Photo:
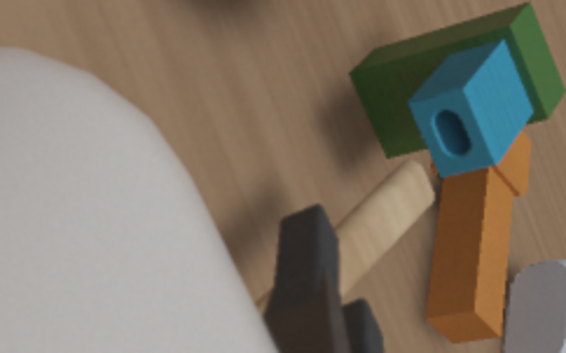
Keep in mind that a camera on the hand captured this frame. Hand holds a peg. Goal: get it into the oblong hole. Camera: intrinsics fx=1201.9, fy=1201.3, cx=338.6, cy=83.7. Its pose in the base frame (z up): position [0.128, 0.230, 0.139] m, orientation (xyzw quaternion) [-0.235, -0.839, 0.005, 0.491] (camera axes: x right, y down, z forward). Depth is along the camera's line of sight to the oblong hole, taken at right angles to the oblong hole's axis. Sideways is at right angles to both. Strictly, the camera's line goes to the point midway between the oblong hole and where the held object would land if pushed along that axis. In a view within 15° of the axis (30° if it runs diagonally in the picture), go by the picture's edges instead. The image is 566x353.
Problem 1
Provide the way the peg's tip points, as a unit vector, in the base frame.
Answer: [-0.99, 0.01, 0.13]
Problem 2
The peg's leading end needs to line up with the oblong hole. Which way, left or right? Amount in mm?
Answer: left, 0.5 mm
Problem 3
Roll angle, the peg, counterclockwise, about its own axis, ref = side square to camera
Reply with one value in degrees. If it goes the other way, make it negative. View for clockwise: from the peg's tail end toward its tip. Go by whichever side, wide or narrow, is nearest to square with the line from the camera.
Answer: -28
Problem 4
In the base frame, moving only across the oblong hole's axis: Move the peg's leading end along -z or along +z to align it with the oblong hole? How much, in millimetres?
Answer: -z, 0.9 mm
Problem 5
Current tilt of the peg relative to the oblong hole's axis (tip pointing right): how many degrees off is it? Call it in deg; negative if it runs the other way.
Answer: 5
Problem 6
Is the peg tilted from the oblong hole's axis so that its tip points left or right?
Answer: right
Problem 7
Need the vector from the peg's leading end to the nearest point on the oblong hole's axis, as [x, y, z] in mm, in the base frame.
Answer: [0.0, 0.0, -0.9]
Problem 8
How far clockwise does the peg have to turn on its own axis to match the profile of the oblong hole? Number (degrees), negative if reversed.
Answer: 0
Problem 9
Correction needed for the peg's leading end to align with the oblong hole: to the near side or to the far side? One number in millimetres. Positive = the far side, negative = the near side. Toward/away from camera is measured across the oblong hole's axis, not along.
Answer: 0.8
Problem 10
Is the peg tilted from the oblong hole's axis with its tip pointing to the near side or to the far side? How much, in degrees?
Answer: near side, 6 degrees
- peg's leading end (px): (416, 183)
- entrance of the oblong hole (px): (451, 134)
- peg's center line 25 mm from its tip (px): (346, 253)
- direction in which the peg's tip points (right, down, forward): [0.52, -0.41, 0.75]
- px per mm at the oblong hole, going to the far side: 4.3
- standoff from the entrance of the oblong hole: 21.6 mm
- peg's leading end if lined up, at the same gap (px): (412, 184)
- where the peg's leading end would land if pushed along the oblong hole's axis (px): (455, 132)
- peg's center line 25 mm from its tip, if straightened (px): (362, 252)
